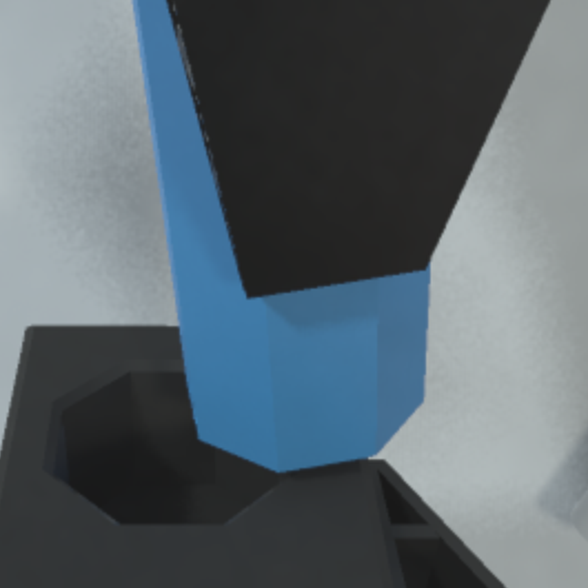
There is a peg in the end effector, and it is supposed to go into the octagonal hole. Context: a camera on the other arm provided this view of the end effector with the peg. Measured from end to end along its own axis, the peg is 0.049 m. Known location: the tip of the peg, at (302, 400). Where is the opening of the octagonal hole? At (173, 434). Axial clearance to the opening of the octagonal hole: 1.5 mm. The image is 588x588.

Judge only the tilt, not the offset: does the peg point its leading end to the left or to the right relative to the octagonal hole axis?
Right
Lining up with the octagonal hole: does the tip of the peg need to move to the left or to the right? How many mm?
13.8 mm left
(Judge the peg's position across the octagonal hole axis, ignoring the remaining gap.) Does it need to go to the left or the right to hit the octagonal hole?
left
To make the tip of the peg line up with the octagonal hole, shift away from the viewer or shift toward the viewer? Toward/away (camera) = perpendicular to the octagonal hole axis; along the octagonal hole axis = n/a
Toward
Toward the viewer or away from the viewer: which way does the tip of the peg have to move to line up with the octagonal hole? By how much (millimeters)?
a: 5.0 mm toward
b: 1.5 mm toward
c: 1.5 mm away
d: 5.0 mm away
a
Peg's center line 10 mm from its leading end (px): (298, 324)
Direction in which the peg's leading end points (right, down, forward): [0.10, 0.75, 0.66]
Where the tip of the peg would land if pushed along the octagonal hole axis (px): (301, 411)
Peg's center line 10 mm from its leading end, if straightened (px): (310, 324)
